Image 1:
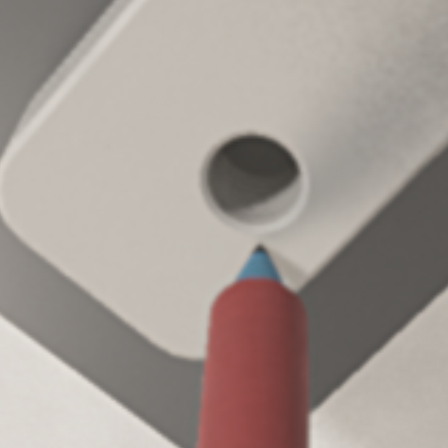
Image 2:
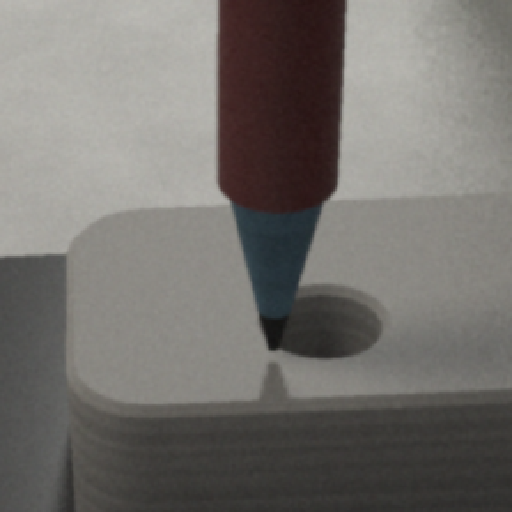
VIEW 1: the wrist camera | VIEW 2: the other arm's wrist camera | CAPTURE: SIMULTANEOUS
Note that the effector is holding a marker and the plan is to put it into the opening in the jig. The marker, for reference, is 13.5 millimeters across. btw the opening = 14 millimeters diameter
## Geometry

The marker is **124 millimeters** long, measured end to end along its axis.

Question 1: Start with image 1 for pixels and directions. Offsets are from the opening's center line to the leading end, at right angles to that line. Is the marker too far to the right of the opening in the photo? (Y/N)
Y
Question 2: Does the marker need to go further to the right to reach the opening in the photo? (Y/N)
N
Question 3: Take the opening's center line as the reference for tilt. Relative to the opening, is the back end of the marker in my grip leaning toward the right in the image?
Yes
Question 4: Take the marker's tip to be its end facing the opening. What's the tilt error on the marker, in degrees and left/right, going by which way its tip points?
2° left
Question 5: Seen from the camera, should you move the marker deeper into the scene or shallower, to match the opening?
Shallower
